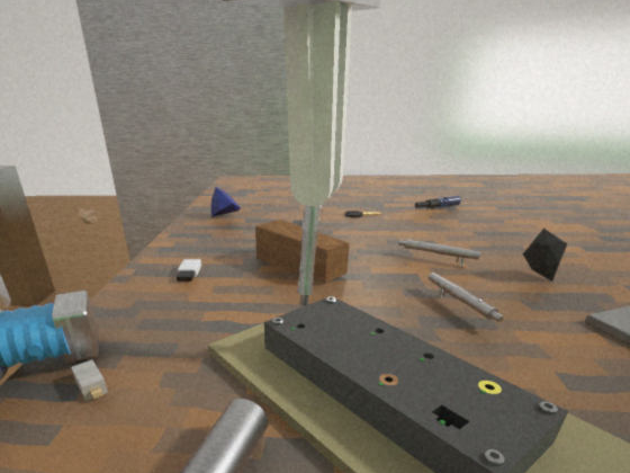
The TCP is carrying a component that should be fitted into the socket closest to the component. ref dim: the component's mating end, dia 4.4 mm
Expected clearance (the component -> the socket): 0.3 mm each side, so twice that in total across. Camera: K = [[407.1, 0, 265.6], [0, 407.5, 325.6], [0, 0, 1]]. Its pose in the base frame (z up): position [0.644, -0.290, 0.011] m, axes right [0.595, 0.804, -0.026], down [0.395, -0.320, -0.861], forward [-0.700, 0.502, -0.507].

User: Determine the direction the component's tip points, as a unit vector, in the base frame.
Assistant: [0.07, -0.14, -0.99]
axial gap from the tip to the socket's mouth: 0.0118 m
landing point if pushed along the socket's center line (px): (303,323)
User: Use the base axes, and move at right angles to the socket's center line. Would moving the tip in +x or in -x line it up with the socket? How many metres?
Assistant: 0.0012 m +x
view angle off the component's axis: 71 degrees
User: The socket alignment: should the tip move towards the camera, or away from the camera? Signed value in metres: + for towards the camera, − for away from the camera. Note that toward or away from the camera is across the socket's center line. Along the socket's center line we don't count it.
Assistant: 0.0028
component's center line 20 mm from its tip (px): (306,267)
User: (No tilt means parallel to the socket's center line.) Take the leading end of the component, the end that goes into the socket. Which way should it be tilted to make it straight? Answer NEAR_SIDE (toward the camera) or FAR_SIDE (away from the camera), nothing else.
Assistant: FAR_SIDE
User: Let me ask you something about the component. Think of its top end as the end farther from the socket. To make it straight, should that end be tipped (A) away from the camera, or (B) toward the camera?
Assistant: B
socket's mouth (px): (300,326)
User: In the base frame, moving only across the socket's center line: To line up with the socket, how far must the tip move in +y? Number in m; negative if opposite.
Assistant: -0.0029
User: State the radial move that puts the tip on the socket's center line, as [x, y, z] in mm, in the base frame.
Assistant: [1.2, -2.9, 0.0]
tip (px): (303,304)
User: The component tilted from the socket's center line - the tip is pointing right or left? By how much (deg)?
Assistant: 3 degrees left
